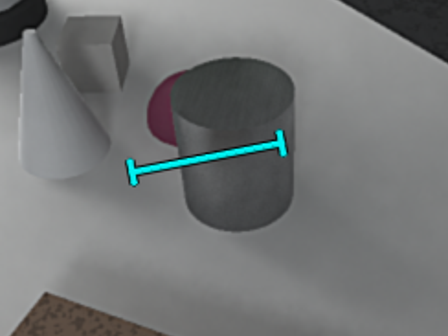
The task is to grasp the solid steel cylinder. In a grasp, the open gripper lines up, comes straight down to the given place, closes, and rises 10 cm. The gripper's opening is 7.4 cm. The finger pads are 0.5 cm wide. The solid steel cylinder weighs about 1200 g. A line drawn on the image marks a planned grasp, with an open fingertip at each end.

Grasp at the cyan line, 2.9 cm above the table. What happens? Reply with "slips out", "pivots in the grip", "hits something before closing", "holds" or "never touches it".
hits something before closing
